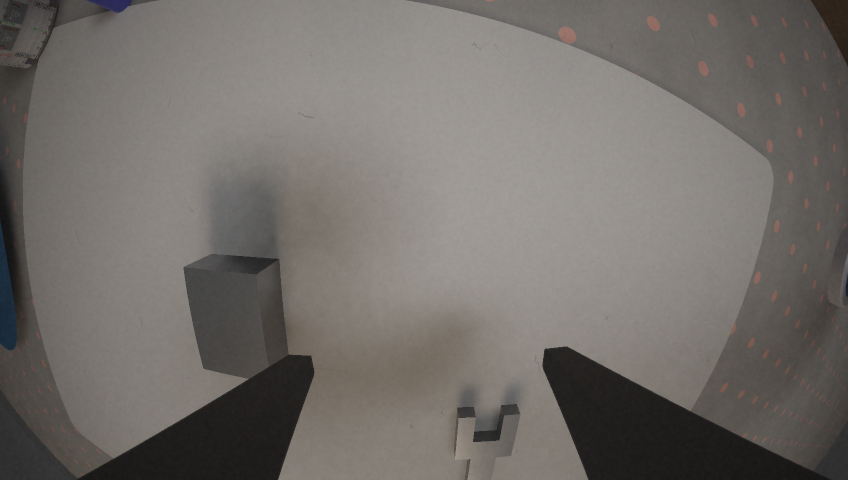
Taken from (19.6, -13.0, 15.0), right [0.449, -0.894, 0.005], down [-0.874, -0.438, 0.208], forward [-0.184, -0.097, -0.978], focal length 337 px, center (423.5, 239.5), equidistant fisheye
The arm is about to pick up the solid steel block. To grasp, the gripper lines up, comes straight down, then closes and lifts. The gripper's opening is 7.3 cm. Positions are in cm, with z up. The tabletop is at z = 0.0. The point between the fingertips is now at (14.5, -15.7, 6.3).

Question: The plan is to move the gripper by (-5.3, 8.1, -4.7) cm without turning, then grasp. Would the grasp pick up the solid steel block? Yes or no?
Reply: Yes

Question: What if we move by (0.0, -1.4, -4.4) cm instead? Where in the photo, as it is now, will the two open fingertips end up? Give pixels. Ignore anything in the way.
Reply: (372, 323) and (536, 316)

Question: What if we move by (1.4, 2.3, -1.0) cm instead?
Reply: (273, 284) and (498, 280)
